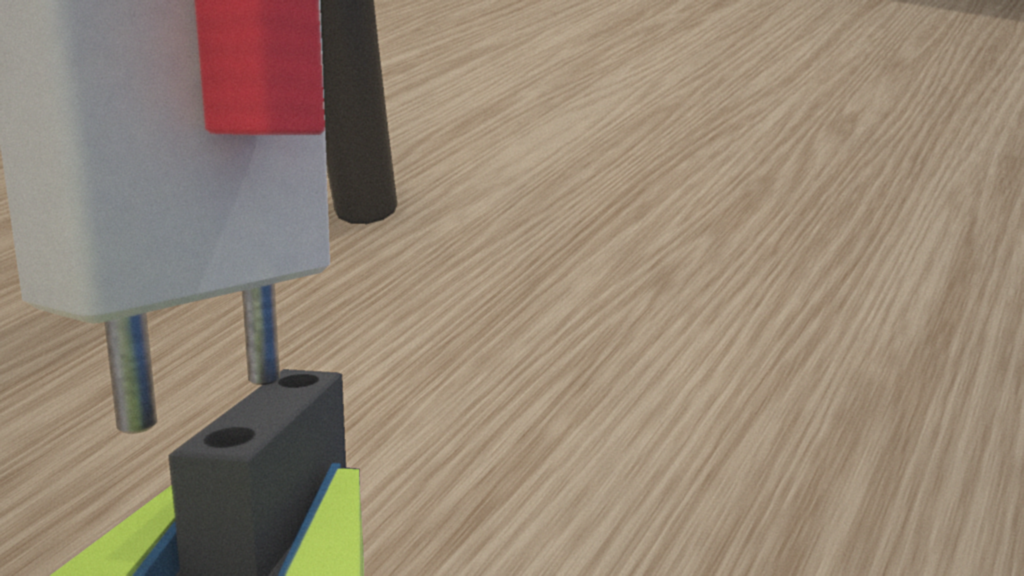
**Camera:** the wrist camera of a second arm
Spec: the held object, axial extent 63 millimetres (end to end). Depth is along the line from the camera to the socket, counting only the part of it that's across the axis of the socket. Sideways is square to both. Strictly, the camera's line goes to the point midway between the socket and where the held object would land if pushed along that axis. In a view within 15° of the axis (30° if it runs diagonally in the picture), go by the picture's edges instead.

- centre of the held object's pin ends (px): (206, 402)
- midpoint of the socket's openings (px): (267, 406)
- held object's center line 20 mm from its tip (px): (194, 252)
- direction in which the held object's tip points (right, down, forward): [-0.02, 0.97, 0.22]
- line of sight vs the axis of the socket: 68 degrees
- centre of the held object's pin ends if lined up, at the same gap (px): (267, 404)
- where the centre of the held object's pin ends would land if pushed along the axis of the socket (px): (206, 403)
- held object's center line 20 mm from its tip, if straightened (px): (193, 252)
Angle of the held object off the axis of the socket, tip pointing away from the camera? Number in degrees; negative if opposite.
0
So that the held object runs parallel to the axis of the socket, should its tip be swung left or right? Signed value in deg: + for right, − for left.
0
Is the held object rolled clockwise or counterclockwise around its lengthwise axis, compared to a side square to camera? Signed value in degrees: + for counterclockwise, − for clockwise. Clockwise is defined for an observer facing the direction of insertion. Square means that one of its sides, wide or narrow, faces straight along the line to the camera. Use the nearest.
+35
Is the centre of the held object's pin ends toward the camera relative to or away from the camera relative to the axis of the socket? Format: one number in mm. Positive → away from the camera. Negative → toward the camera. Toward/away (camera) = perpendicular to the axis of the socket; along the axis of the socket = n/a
+3.6
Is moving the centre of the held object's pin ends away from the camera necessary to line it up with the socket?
no
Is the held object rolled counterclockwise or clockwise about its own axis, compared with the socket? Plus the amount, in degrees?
23 degrees clockwise
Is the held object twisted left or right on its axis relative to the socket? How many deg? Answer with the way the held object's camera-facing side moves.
23 degrees left
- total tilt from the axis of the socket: 0 degrees
